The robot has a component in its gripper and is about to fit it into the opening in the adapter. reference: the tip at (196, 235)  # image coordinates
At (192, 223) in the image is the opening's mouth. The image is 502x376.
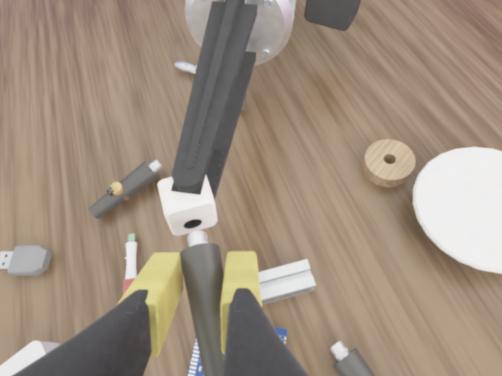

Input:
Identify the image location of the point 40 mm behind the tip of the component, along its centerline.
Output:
(215, 344)
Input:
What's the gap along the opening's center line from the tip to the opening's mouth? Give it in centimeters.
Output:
1.0 cm
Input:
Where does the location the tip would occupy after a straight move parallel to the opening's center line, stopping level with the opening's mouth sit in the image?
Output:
(190, 212)
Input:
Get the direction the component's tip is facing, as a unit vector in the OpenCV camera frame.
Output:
[-0.22, -0.83, 0.51]
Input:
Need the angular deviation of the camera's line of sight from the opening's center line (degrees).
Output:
63.2°
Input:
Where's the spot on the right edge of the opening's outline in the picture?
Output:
(201, 221)
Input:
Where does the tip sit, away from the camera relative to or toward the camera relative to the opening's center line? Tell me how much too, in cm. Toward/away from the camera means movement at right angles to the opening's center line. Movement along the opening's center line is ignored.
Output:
toward, 1.0 cm
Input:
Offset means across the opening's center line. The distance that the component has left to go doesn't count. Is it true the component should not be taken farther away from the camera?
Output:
No
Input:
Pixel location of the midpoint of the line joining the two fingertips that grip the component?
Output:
(204, 271)
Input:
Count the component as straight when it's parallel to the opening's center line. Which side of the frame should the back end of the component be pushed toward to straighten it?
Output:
Right
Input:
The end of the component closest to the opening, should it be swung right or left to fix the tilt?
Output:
It should be swung left.
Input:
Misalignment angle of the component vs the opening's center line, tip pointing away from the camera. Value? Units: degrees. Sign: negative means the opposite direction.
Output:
0.2
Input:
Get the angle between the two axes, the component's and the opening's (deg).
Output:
4.8°
